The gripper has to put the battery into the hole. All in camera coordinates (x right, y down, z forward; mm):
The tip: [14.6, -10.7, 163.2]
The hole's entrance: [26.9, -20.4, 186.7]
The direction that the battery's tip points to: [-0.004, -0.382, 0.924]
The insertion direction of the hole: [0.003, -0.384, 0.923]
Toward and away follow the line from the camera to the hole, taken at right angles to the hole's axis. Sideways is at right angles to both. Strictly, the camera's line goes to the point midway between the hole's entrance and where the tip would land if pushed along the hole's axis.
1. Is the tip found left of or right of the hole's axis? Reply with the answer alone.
left
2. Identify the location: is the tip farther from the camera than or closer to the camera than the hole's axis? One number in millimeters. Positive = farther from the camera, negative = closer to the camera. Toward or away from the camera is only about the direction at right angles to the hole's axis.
-4.4
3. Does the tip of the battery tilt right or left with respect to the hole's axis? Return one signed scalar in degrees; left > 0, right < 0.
0
